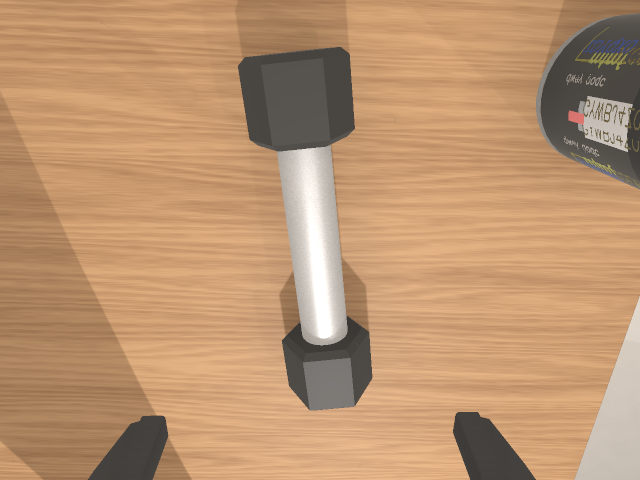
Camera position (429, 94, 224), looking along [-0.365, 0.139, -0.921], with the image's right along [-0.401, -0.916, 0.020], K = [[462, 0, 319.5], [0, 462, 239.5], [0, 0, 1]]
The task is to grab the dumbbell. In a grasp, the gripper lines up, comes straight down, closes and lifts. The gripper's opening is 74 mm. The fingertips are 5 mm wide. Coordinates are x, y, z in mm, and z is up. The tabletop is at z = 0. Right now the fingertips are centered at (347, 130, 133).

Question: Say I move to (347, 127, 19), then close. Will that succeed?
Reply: Yes.
